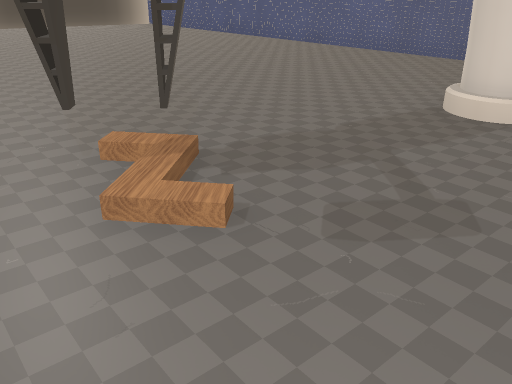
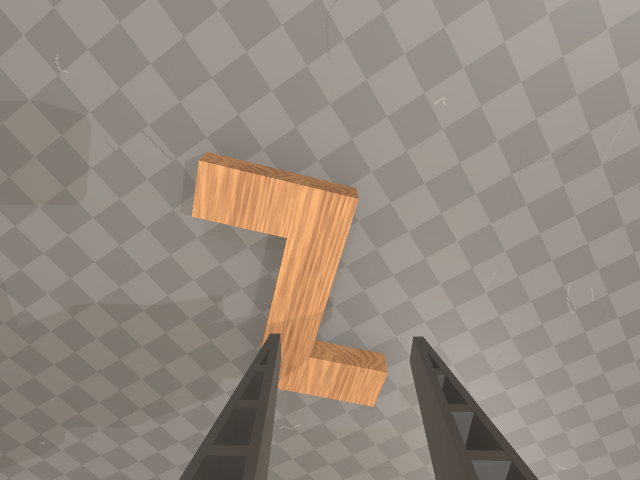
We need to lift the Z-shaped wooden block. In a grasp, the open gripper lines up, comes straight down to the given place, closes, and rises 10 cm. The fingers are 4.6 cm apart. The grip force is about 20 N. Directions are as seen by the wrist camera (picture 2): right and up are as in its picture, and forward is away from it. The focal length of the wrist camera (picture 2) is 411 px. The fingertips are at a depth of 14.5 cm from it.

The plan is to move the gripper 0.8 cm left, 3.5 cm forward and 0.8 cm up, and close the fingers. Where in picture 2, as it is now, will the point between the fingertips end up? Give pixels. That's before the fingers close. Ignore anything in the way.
(322, 308)

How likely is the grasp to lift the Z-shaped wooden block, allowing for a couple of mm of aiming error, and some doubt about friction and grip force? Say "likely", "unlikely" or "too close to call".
too close to call

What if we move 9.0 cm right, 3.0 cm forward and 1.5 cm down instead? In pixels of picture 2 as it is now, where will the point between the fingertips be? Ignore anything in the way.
(553, 363)
